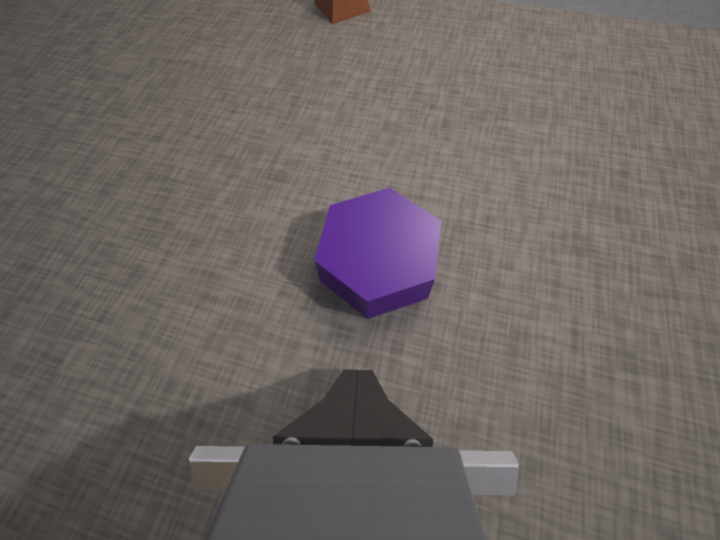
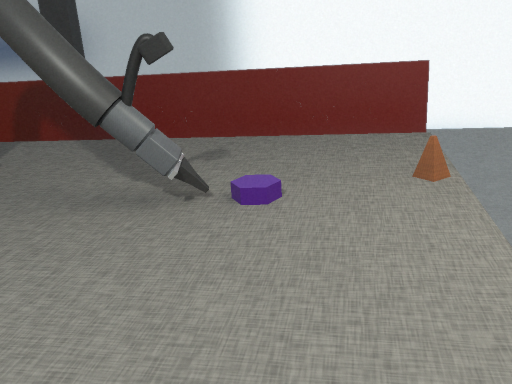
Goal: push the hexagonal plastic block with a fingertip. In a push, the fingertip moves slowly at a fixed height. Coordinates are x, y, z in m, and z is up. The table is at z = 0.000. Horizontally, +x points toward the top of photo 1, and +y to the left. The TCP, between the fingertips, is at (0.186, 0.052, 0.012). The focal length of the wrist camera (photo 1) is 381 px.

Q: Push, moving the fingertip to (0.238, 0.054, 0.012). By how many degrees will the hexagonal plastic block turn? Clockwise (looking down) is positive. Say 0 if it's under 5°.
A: 11

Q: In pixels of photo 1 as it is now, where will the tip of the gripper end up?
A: (353, 266)

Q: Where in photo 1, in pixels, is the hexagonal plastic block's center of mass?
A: (378, 251)

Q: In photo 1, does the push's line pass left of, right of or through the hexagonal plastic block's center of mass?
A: Left of it
